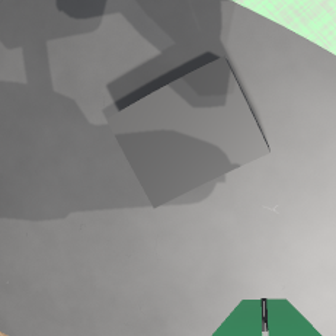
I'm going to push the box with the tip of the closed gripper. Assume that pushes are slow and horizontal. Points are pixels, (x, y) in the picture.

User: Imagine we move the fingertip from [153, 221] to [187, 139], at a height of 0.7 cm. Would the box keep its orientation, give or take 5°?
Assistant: Yes
